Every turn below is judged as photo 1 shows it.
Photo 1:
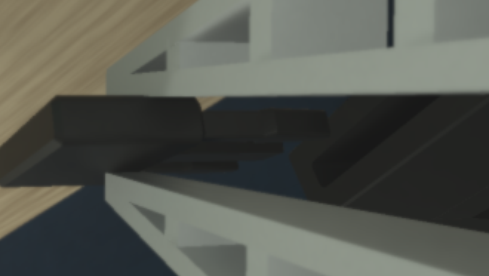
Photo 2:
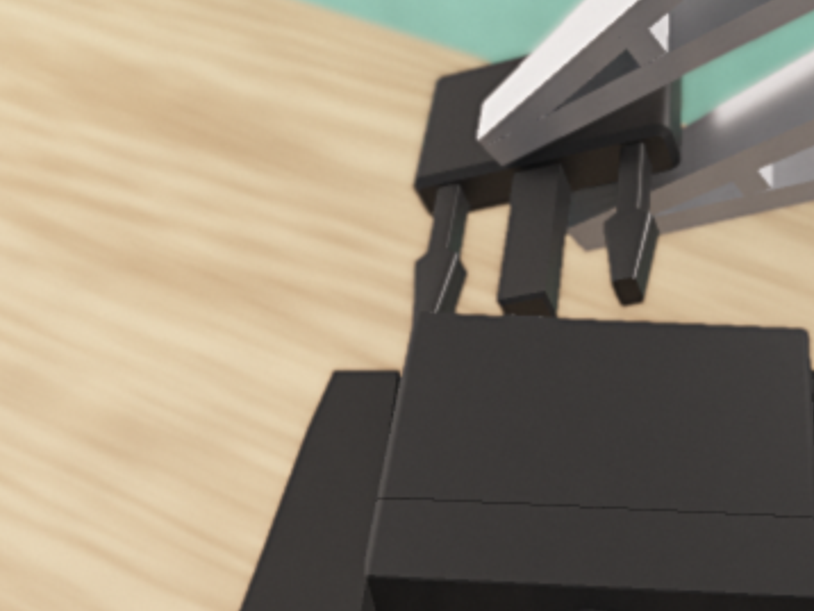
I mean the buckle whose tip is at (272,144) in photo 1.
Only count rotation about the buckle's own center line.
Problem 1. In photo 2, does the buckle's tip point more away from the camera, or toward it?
Toward

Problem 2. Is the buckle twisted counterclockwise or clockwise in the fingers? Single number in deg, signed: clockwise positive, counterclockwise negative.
-18

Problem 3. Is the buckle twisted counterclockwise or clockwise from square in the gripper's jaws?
Counterclockwise
